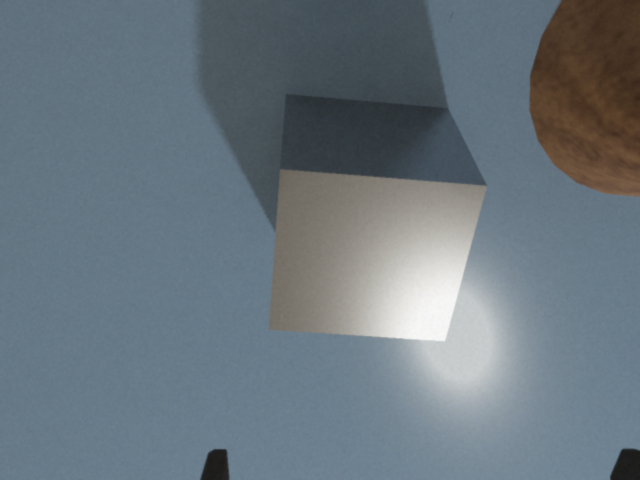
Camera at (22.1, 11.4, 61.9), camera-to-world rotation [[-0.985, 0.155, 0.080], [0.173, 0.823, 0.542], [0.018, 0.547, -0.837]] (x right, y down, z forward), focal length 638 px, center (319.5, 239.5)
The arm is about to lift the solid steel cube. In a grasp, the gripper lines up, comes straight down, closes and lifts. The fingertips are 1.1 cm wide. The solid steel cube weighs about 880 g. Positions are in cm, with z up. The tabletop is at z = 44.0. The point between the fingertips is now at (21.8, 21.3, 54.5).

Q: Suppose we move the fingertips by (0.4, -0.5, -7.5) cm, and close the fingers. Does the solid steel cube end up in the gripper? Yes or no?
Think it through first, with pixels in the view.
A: Open fingertips: (236, 223) and (491, 225)
Their height above the table: 3.1 cm
Way in: clear.
The fingers overlap it by 1.8 cm from their tips.
Width at the pads: 4.8 cm
Once gripped, the pads press on it about 5° from head-on.
Weight: about 880 g
Center of mass: (362, 213), 0.1 cm horizontally from the middle of where it's gripped
The pads can hold that.
Answer: Yes
